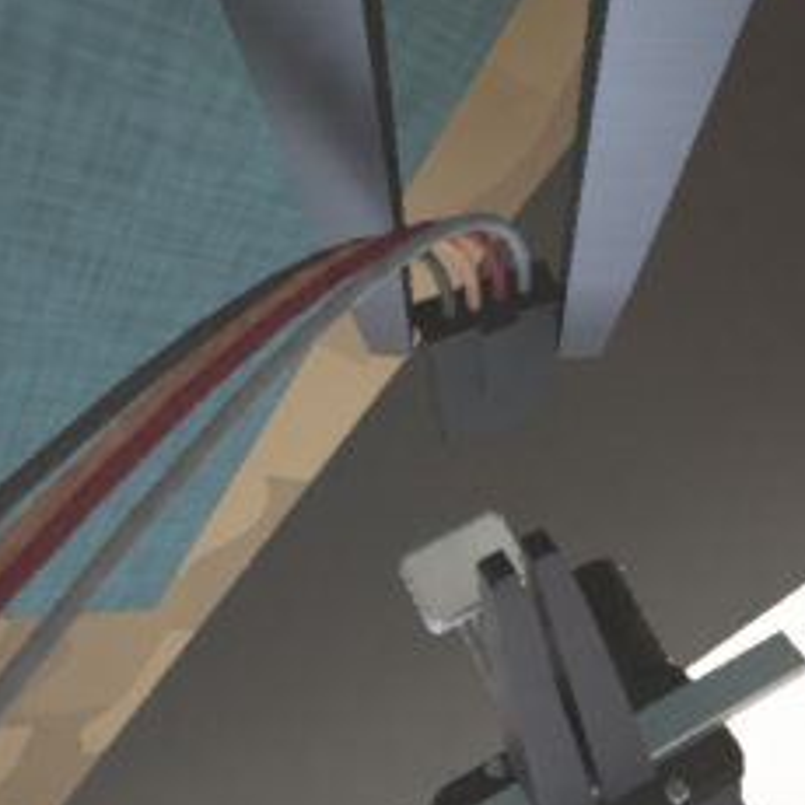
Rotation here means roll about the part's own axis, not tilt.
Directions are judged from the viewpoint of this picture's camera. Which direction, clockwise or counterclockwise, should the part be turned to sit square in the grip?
clockwise

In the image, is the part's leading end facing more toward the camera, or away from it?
away
